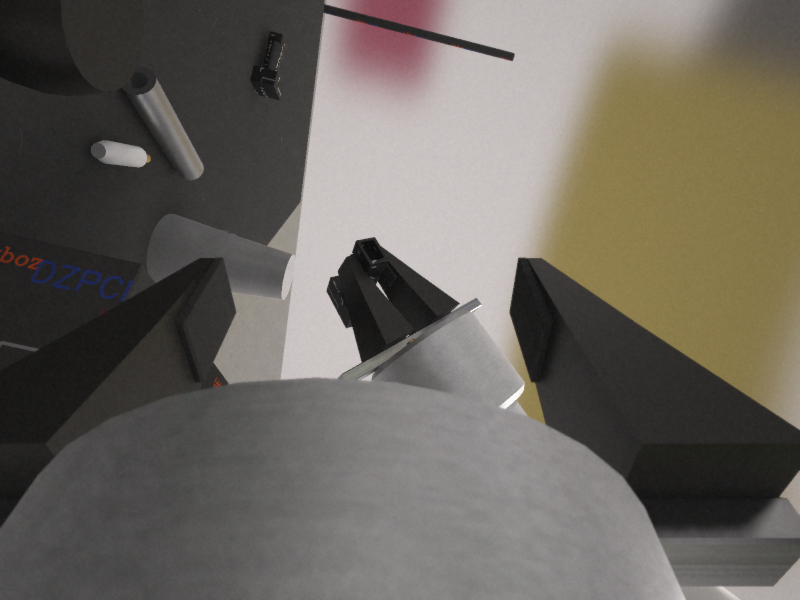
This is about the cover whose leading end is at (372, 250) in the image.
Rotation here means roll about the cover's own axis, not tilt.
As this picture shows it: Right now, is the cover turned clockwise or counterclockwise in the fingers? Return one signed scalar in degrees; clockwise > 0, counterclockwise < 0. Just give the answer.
12
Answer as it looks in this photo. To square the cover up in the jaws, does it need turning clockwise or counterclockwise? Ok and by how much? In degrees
Counterclockwise, 12 degrees
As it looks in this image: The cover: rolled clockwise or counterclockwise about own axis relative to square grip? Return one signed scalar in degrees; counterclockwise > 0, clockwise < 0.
-12
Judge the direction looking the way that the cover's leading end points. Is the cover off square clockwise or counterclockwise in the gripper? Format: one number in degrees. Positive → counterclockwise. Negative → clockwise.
12
